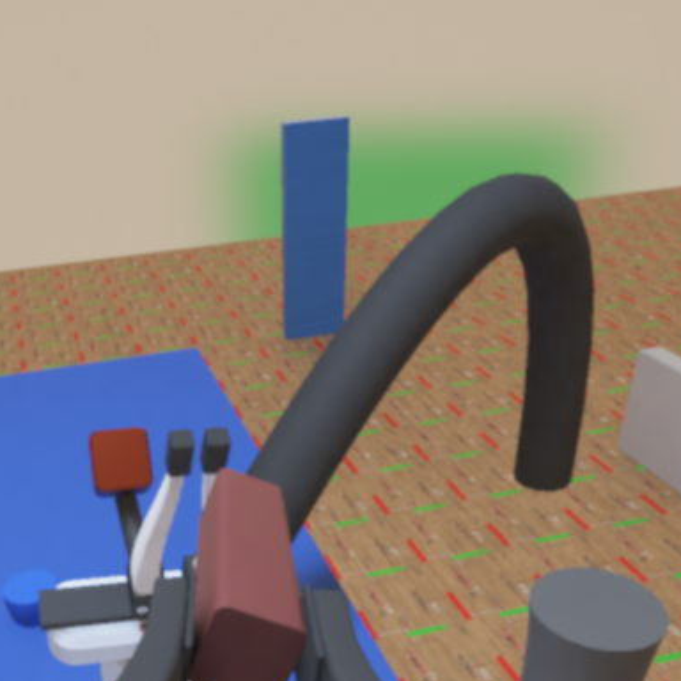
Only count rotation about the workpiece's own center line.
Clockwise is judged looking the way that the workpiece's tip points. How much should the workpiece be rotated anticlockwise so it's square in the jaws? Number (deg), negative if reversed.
16
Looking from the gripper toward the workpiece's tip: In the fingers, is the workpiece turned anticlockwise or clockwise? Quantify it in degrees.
16° clockwise
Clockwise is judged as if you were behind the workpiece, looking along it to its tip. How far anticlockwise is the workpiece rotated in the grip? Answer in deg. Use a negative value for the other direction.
-16
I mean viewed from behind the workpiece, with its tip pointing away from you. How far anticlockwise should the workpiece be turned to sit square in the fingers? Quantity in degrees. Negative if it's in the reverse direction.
16
